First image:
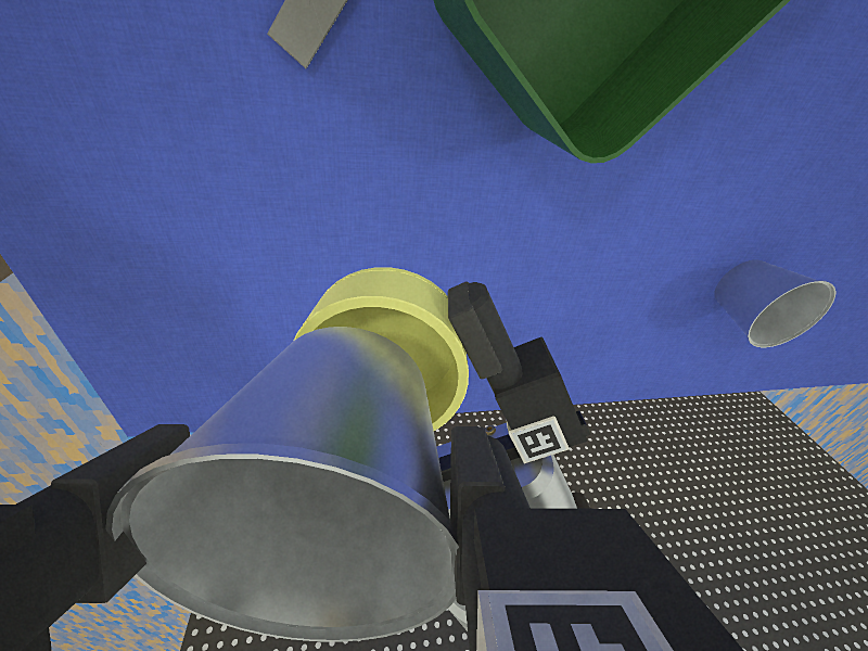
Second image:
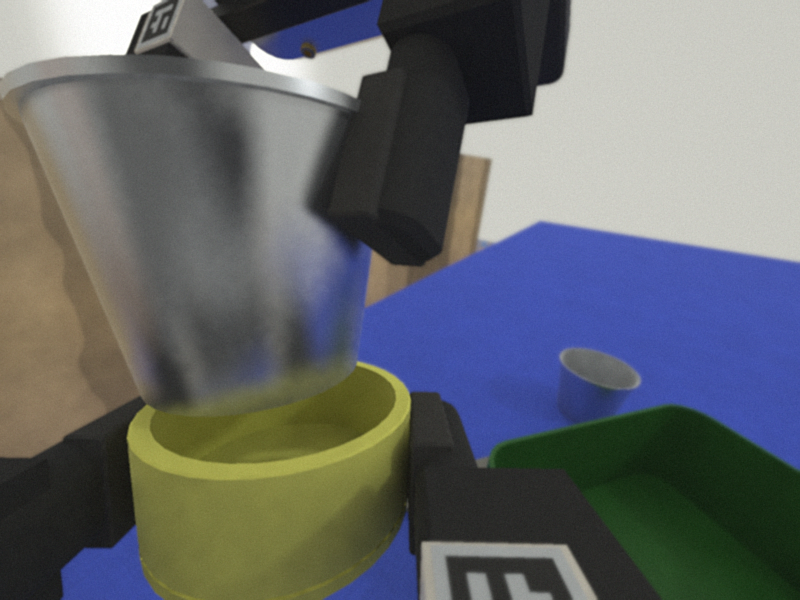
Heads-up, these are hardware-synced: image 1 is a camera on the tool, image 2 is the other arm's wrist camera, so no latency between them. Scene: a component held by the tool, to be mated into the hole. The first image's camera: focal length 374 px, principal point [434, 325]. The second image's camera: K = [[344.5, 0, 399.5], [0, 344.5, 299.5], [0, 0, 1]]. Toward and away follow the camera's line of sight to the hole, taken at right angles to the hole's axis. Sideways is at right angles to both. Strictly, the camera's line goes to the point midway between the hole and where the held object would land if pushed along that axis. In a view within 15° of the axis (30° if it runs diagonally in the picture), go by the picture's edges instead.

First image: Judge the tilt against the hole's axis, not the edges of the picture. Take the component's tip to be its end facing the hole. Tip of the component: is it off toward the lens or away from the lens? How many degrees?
Toward the lens, 3°

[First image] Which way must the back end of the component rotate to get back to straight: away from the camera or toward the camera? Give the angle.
Toward the camera, 3°

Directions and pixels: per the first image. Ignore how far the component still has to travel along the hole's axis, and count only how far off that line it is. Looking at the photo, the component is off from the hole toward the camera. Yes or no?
No

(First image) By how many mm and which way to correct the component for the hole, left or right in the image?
7.4 mm right
